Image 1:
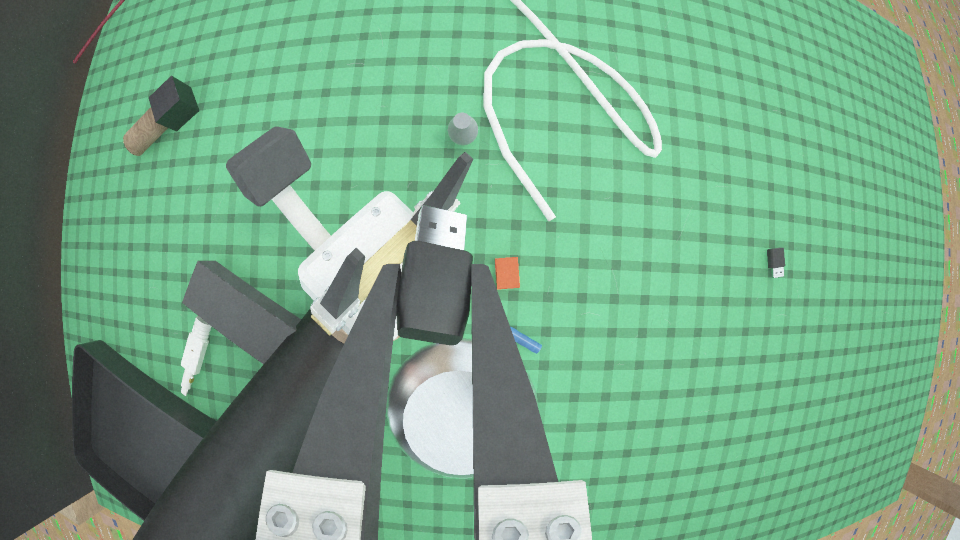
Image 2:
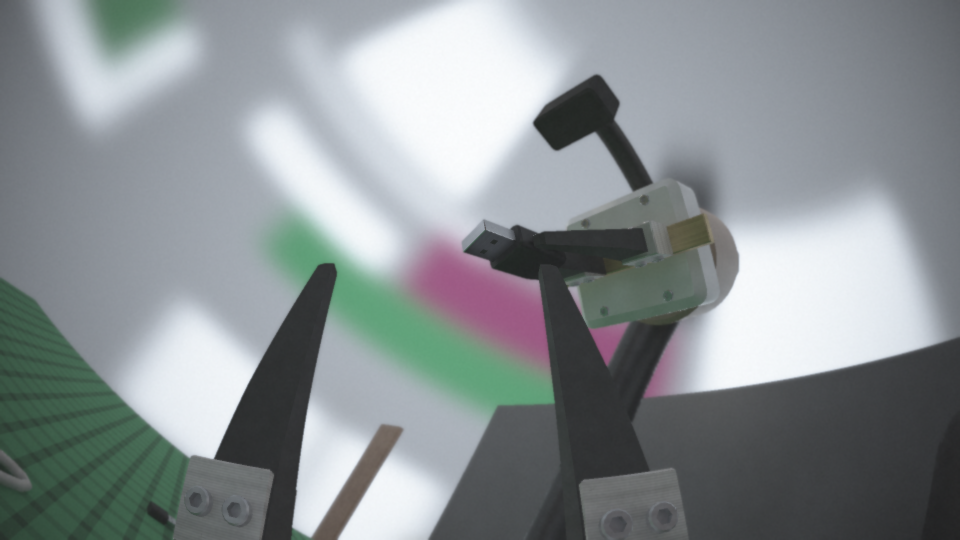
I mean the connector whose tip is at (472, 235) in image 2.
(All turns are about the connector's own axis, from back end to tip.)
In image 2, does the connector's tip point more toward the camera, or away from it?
toward
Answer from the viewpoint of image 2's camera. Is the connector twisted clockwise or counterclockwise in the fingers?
counterclockwise
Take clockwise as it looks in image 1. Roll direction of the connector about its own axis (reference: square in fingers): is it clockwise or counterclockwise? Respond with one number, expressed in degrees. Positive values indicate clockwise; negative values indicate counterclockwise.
17
